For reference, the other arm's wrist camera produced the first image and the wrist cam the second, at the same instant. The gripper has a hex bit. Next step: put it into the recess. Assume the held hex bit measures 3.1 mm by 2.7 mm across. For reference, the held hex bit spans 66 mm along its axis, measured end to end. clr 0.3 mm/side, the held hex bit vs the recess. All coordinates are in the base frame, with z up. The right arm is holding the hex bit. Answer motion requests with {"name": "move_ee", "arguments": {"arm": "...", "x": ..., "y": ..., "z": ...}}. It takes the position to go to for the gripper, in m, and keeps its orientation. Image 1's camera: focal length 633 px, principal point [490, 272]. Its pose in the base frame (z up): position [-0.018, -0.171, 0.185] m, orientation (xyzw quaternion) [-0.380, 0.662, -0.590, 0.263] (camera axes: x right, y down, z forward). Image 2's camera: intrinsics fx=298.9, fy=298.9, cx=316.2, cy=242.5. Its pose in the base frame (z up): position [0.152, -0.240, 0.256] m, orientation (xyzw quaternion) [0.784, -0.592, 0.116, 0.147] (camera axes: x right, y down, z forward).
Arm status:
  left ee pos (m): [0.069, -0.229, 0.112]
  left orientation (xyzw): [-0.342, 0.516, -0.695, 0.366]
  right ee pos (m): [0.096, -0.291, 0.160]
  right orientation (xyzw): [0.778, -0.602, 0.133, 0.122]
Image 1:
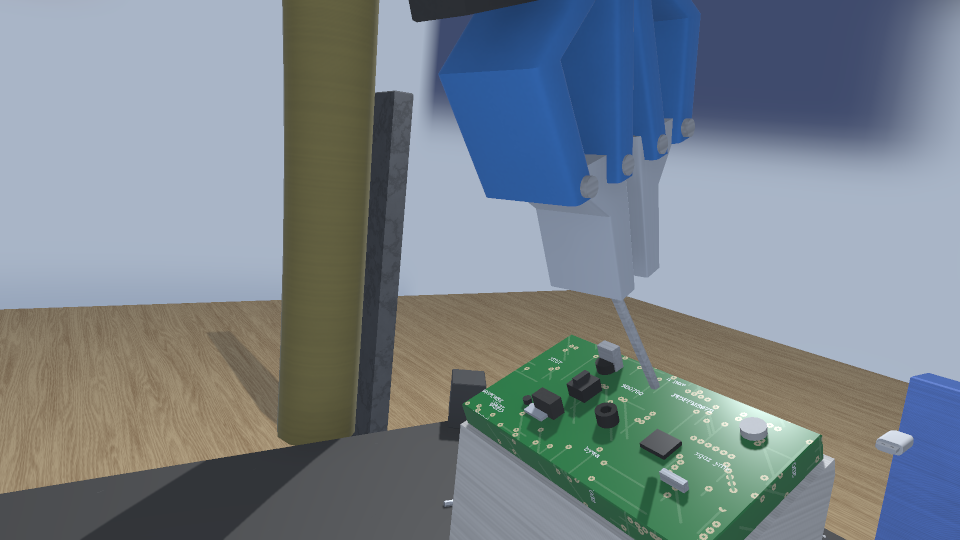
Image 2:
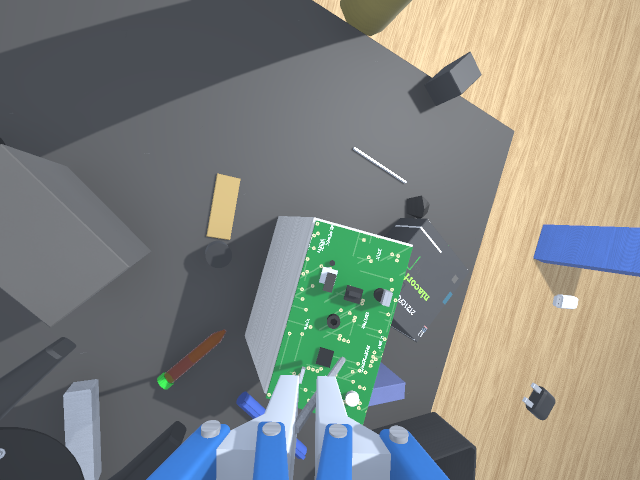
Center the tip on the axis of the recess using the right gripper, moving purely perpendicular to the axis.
{"name": "move_ee", "arguments": {"arm": "right", "x": 0.111, "y": -0.283, "z": 0.156}}
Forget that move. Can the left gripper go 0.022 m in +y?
{"name": "move_ee", "arguments": {"arm": "left", "x": 0.069, "y": -0.207, "z": 0.112}}
